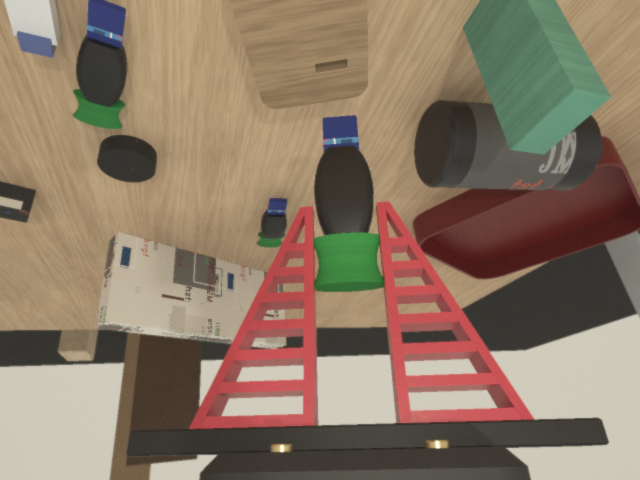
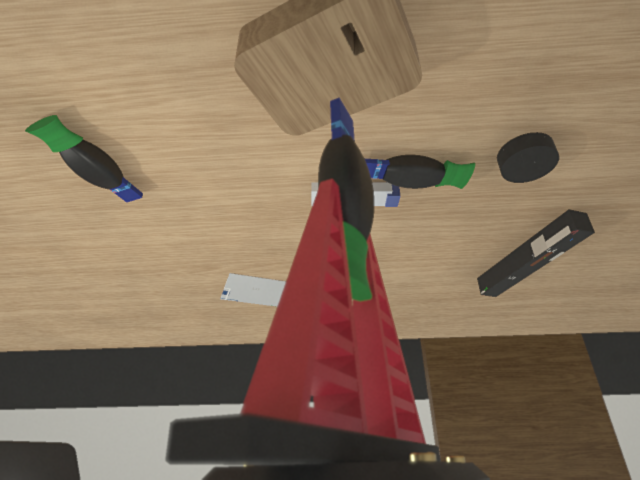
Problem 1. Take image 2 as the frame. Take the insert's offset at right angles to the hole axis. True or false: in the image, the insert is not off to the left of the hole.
False

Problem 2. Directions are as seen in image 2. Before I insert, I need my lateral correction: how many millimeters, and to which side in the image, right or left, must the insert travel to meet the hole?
6.3 mm, right

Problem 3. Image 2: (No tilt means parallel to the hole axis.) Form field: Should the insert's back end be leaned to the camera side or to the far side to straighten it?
The back end should be leaned 4° to the camera side.

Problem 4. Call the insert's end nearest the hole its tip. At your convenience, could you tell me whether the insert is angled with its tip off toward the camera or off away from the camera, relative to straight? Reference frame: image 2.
Toward

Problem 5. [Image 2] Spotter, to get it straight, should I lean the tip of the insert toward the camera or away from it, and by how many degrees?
Away from the camera, 4°

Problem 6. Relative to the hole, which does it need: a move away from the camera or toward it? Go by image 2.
toward
